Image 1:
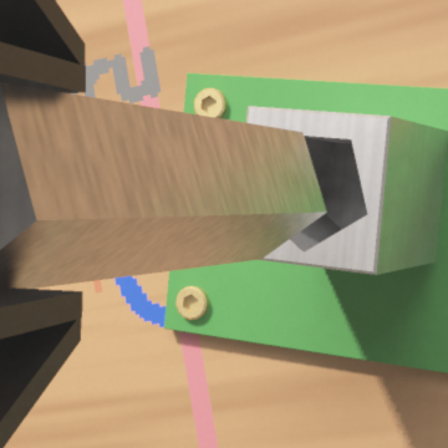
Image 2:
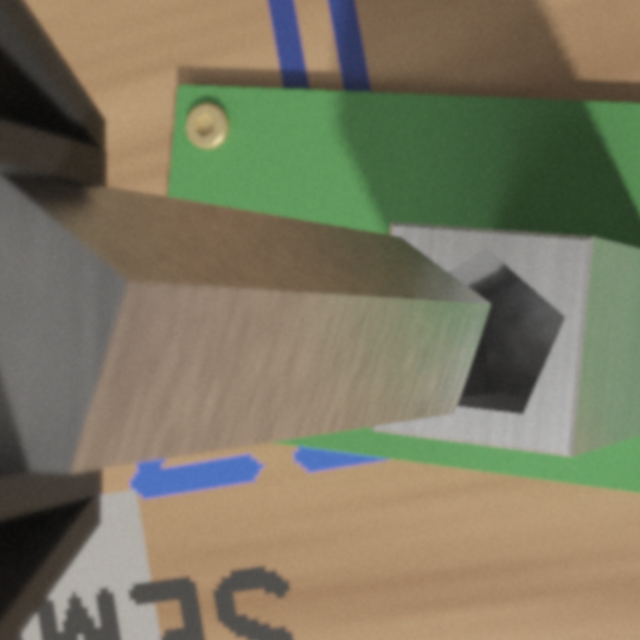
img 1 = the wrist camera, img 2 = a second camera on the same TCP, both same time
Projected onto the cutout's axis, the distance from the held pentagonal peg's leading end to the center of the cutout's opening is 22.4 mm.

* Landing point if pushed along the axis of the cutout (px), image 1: [316, 190]
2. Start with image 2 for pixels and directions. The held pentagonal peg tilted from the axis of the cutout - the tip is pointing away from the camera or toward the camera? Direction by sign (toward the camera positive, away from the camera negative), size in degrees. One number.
0.0
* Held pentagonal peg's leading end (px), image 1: [262, 189]
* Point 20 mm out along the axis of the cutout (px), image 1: [261, 186]
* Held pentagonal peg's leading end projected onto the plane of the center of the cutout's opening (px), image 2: [468, 333]
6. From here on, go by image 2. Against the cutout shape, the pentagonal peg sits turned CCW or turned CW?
CCW
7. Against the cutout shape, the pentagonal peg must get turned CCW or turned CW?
CW
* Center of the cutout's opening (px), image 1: [309, 188]
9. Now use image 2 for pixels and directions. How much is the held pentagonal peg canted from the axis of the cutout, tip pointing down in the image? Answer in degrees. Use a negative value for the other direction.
0.0
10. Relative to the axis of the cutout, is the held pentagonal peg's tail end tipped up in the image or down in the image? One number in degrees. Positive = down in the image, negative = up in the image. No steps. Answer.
0.0
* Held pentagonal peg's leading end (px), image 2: [399, 333]
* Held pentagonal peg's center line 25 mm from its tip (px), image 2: [297, 333]
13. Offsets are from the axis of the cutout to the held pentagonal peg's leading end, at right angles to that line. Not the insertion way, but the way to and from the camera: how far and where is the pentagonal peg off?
1 mm too far from the camera
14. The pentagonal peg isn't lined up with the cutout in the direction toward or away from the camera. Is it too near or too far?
Too far
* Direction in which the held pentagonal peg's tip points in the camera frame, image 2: [0.43, 0.02, 0.90]
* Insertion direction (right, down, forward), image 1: [0.43, 0.02, 0.90]
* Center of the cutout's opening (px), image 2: [478, 336]
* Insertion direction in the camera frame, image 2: [0.43, 0.02, 0.90]
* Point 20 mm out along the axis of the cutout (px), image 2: [419, 336]
